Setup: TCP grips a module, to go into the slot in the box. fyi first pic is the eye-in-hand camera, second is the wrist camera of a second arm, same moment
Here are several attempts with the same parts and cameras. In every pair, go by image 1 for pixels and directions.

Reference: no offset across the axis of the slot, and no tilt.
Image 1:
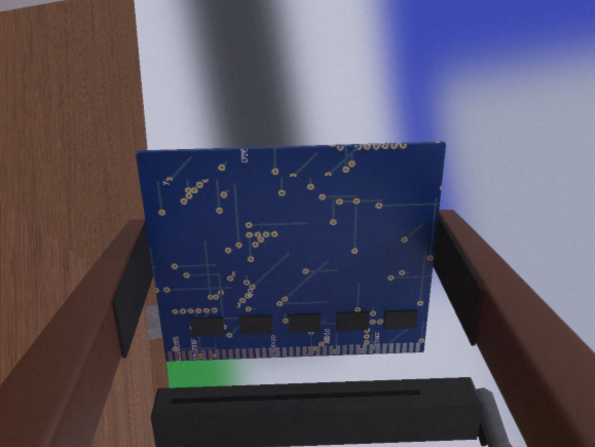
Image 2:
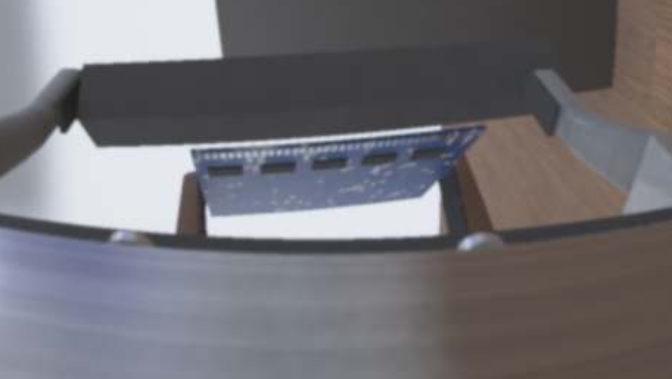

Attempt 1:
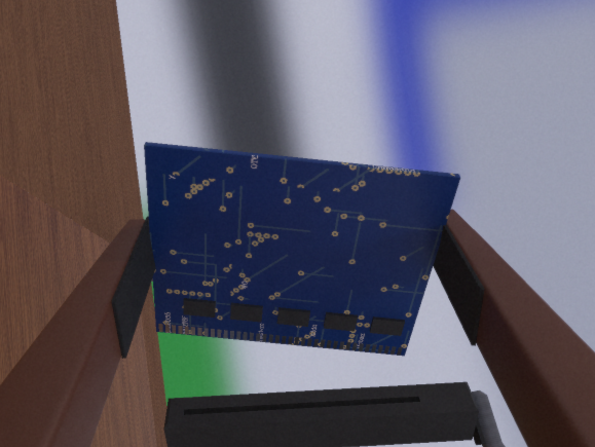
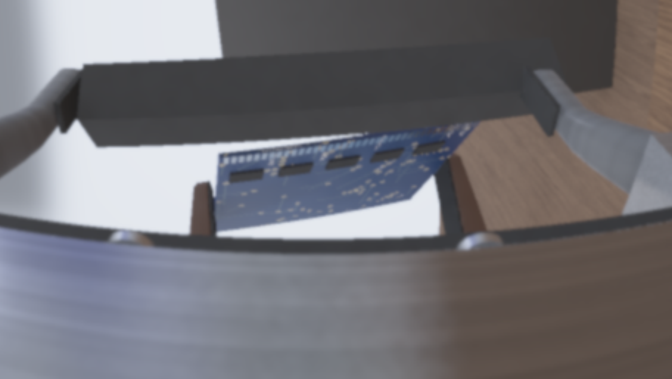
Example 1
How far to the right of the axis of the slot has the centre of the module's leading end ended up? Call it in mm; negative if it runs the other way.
-6.5

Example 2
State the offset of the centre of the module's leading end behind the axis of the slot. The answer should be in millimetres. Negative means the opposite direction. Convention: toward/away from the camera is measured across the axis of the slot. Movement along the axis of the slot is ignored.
3.8

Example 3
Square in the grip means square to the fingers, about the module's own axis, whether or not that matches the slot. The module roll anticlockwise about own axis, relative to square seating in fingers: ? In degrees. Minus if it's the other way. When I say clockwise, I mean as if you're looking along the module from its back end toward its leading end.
-5

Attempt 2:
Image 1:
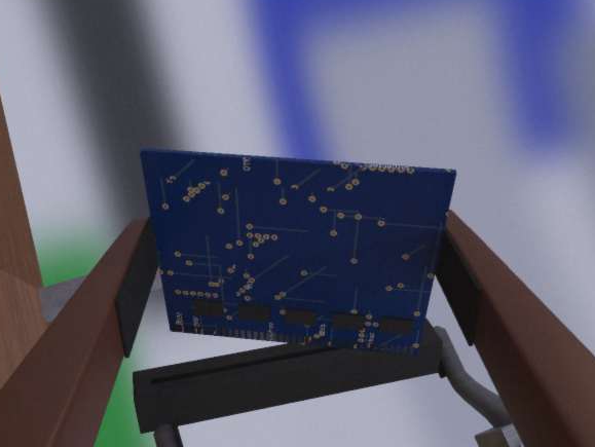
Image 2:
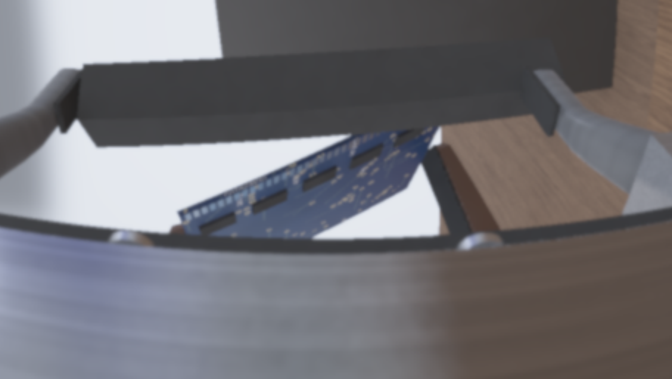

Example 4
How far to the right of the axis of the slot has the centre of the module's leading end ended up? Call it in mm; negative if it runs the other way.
5.8

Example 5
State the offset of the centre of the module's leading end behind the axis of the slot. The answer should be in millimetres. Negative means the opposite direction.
-2.5

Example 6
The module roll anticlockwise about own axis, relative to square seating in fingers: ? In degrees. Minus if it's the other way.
-9

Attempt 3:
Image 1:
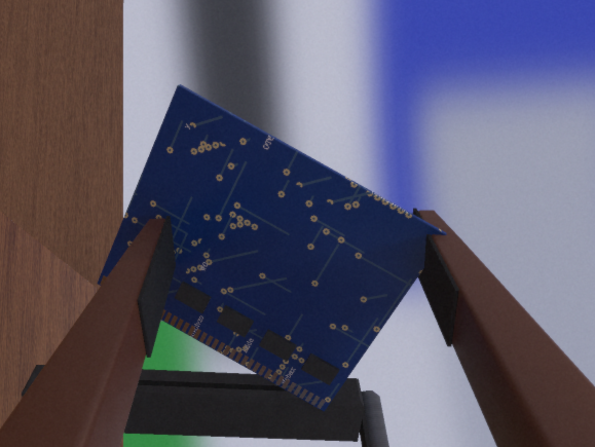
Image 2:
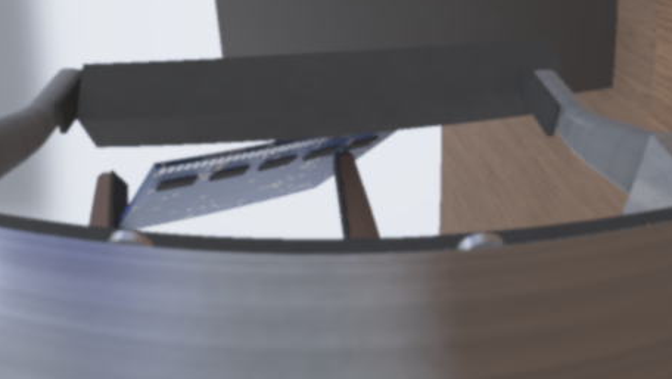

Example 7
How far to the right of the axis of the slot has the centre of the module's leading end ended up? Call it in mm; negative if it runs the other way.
10.0

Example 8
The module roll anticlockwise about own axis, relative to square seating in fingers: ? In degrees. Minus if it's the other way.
-15

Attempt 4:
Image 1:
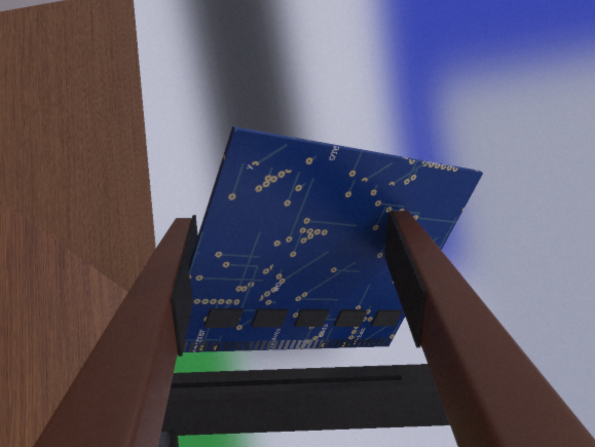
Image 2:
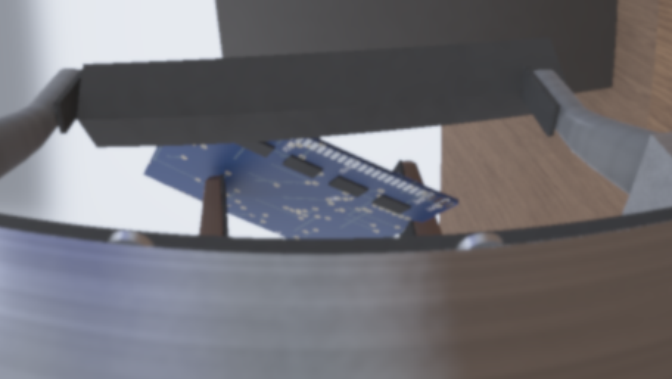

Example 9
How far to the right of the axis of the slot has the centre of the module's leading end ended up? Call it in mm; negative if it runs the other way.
3.1

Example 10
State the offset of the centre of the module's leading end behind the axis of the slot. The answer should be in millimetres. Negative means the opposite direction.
-2.0

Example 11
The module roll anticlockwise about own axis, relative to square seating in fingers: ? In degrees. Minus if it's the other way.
22

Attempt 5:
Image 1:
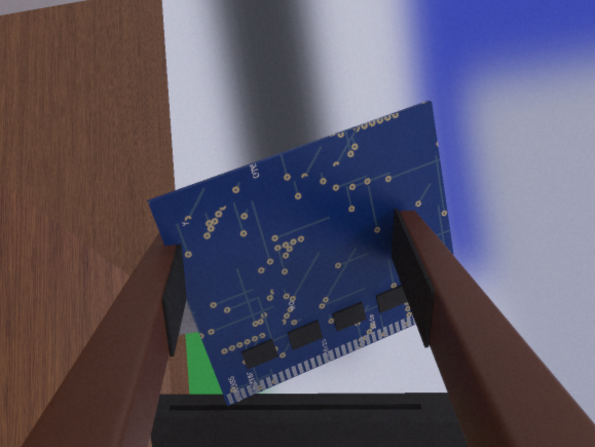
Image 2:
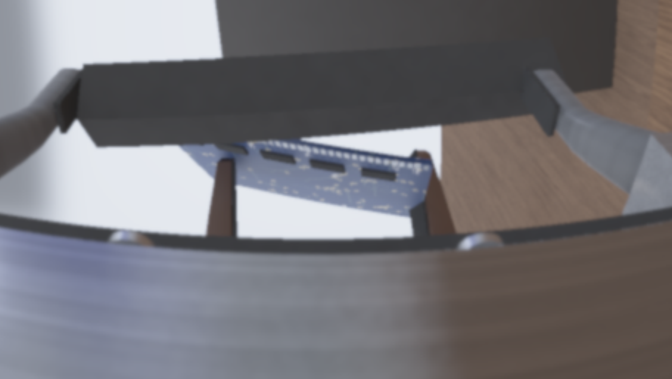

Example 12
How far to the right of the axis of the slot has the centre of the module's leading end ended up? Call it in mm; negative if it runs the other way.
16.1

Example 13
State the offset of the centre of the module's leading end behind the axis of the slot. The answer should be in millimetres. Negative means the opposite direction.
3.8

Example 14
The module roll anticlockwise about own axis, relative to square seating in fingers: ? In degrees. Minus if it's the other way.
17
